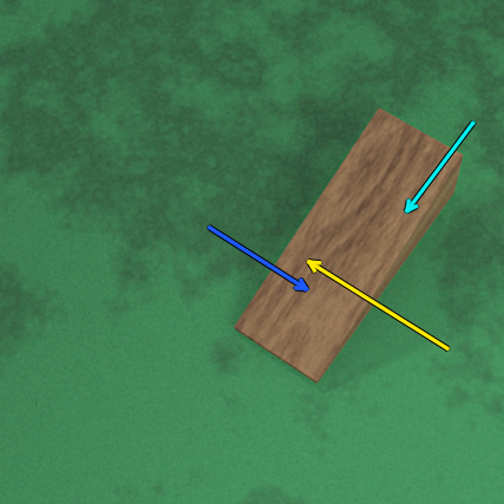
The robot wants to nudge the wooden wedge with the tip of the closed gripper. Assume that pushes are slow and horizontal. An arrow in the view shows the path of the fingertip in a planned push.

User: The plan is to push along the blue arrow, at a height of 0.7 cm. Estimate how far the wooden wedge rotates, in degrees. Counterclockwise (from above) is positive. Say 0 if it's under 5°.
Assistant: 21
